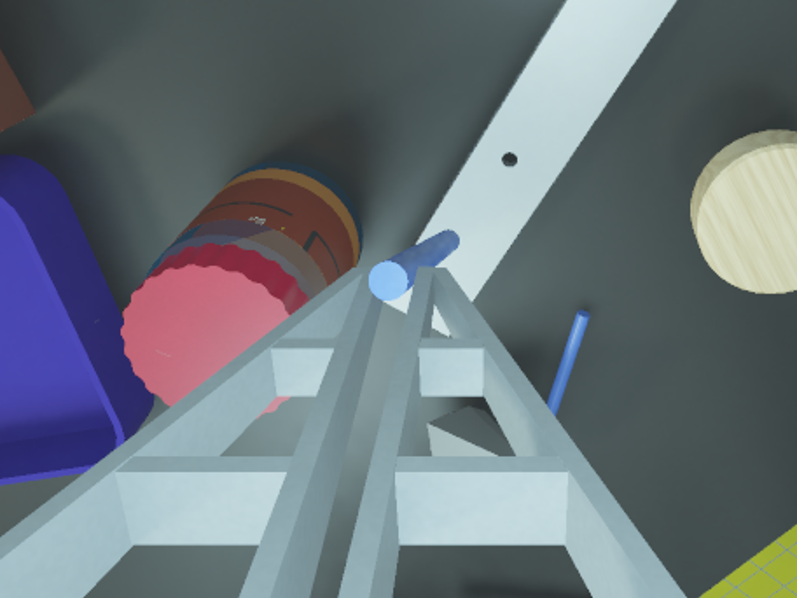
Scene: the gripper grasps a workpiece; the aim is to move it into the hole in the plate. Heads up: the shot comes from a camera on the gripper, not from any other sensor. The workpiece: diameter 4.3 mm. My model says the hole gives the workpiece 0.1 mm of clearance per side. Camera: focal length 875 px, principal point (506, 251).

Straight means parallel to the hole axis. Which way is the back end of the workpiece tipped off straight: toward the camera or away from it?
The back end is tipped toward the camera.
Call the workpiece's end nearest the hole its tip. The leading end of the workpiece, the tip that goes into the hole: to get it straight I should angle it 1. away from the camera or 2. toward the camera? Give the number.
2
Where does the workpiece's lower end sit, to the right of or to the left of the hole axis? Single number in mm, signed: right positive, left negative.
-10.3
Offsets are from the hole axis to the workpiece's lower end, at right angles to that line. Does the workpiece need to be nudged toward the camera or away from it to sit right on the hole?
Away from it
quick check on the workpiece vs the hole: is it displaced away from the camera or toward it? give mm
toward the camera, 12.8 mm
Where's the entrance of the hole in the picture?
(509, 159)
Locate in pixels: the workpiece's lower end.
(448, 240)
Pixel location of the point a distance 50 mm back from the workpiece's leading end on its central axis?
(411, 265)
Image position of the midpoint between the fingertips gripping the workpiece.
(400, 283)
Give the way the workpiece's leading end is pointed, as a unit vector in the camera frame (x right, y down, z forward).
[0.03, -0.08, 1.00]
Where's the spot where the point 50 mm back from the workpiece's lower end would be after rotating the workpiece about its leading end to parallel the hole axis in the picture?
(410, 396)
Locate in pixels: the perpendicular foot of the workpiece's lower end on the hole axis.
(491, 309)
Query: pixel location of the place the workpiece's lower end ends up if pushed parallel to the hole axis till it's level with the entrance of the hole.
(480, 109)
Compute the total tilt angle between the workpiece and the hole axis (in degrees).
21°
